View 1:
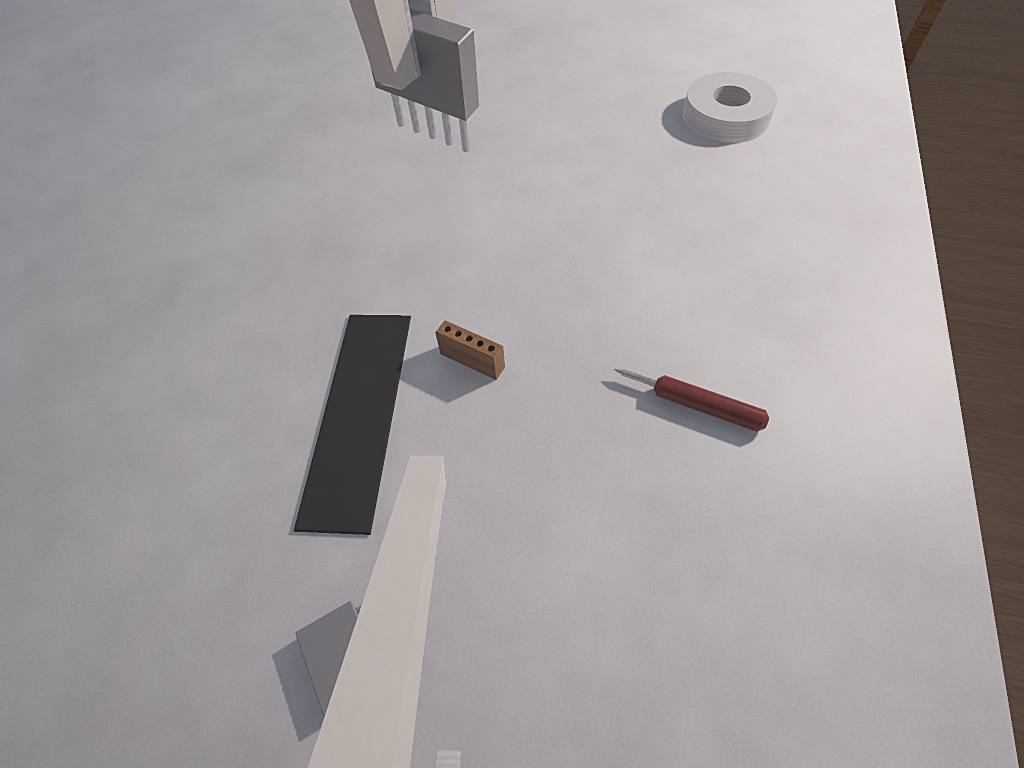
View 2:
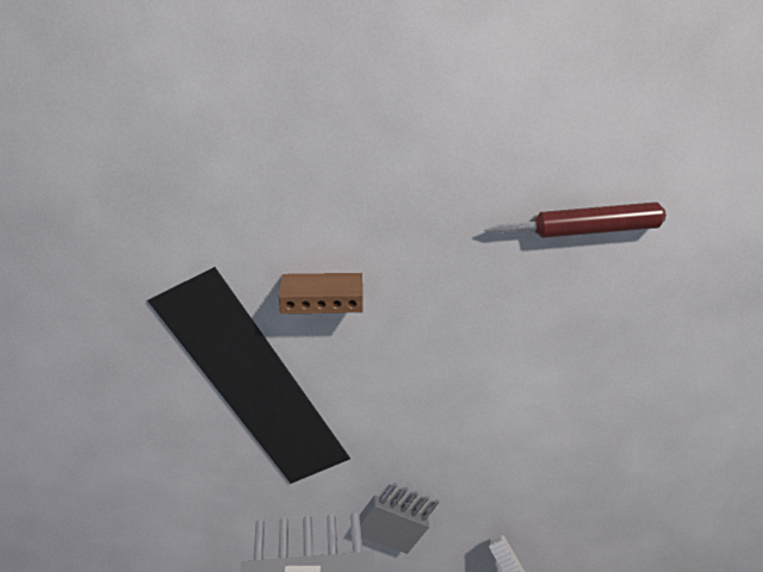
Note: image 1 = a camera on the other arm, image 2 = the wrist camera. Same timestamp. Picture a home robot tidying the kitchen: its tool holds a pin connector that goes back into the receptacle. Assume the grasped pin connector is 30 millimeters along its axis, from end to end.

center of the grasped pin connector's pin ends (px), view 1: (433, 136)
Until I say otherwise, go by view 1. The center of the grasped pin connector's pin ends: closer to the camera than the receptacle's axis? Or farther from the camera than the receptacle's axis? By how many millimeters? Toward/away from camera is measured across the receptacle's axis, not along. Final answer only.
closer, 1 mm
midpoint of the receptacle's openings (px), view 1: (468, 338)
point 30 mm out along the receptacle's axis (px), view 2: (317, 356)
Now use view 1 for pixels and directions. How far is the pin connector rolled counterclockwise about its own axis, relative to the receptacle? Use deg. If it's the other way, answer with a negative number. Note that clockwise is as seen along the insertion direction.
0
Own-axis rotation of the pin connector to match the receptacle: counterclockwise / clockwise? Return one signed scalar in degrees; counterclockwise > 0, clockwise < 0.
0
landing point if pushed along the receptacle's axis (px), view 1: (468, 341)
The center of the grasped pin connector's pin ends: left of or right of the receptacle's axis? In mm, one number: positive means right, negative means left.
0
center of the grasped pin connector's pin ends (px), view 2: (307, 519)
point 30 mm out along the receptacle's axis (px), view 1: (460, 286)
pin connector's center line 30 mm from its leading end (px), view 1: (414, 20)
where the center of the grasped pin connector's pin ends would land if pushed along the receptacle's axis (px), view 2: (323, 308)
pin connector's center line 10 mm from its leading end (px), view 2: (308, 558)
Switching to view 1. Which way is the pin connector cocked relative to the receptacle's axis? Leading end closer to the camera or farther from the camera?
farther
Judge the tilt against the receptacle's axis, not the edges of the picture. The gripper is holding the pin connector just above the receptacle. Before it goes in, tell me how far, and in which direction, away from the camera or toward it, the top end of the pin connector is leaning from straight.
5 degrees, toward the camera
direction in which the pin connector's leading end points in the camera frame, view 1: [0.03, 0.47, 0.88]
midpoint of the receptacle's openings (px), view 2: (321, 304)
